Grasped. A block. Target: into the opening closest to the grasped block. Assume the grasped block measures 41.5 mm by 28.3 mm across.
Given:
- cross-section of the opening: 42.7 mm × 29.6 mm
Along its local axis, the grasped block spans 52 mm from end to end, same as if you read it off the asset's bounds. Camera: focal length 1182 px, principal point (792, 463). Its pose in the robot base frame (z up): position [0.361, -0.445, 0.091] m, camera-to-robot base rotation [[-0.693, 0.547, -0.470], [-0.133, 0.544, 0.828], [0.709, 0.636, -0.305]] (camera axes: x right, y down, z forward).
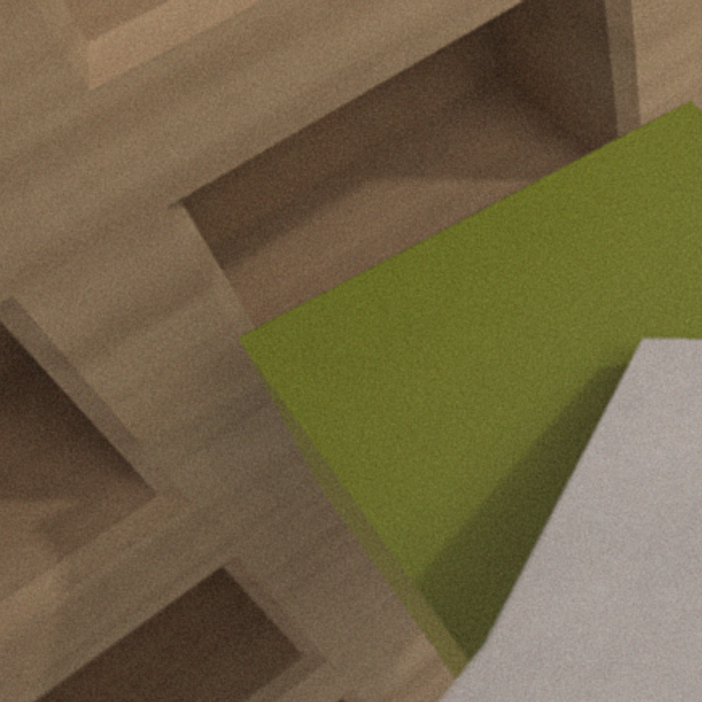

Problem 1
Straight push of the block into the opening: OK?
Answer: No. Tilt the block's rear end 7° toward the top of the picture and 4° nearer to the camera, pivoting on its leading end. Move the block 4 mm toward the top of the picture and 2 mm further from the camera. Then slide it straight in.
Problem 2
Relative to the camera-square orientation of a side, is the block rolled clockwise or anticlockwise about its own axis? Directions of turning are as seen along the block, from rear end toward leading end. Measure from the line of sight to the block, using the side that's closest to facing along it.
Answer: Clockwise
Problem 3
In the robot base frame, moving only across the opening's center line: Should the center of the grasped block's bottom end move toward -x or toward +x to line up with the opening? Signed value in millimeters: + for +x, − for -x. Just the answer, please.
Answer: -5
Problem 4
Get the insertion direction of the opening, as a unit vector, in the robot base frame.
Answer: [0.00, 0.00, -1.00]
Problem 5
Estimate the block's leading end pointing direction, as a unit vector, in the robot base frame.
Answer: [-0.09, -0.12, -0.99]
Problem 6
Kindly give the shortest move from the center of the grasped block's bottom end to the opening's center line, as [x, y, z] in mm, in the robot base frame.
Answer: [-4.8, -0.4, 0.0]
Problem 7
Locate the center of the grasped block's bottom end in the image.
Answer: (495, 302)
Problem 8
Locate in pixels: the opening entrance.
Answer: (454, 198)
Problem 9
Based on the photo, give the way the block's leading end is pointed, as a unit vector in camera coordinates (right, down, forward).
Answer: [-0.63, -0.74, 0.24]
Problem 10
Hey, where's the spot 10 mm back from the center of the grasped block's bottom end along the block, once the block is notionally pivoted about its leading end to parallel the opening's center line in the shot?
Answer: (567, 370)
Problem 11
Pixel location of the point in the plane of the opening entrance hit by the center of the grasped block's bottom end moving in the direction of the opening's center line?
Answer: (412, 224)
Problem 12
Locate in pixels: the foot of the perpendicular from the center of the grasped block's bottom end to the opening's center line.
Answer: (537, 274)
